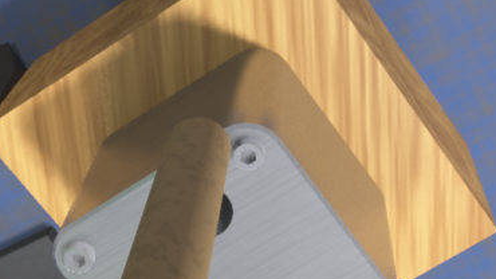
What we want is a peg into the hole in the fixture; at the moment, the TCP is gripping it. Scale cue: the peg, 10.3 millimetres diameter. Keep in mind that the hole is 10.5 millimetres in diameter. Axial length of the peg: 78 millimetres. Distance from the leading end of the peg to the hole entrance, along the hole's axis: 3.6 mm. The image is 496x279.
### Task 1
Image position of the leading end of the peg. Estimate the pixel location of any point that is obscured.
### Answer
(198, 146)

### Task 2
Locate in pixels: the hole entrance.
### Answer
(202, 211)

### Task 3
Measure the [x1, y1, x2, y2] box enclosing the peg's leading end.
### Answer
[166, 117, 231, 175]

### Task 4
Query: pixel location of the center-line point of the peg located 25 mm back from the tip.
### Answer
(174, 241)

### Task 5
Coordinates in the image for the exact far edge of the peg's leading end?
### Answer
(192, 174)

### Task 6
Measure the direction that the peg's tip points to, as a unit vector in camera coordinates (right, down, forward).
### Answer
[0.00, -0.27, 0.96]

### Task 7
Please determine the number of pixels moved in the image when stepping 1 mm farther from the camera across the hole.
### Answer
5.2

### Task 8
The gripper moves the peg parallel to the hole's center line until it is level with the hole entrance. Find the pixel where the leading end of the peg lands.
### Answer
(201, 135)

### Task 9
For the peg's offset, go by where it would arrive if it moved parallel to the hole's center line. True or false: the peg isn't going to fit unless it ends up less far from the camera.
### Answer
False

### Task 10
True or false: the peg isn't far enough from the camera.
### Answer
True

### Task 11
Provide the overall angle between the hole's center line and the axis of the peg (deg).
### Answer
0 degrees
